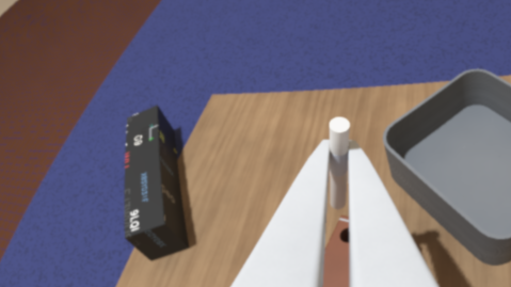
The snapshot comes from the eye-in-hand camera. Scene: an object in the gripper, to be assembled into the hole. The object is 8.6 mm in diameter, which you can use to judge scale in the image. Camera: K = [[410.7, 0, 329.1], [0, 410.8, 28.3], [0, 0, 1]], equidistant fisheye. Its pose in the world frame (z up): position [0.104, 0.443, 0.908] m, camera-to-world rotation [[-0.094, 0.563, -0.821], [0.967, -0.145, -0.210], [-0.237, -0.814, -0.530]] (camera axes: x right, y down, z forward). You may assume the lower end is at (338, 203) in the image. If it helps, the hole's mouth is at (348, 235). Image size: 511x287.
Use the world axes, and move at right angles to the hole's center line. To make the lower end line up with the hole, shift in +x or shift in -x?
-x
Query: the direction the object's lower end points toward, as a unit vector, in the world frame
[-0.01, -0.23, -0.97]
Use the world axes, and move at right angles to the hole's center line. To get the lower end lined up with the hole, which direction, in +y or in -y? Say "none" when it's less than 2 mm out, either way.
-y
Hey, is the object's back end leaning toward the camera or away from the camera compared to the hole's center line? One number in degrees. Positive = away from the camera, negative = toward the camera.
-6
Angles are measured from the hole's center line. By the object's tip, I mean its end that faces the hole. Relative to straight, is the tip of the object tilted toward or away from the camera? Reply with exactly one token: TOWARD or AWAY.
AWAY
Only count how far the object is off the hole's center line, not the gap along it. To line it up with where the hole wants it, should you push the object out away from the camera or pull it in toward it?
Push out
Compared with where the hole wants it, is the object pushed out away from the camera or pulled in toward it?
Pulled in
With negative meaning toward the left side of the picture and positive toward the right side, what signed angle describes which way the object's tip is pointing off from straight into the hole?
-12°
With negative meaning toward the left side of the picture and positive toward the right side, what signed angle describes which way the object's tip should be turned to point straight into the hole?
+12°
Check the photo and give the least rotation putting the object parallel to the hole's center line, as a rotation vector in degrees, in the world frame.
[14, 0, 0]
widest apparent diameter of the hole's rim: 17 px
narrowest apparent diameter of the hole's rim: 15 px
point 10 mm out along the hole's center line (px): (344, 228)
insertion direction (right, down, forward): [0.24, 0.81, 0.53]
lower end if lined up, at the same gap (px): (332, 200)
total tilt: 14°
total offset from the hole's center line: 4 mm
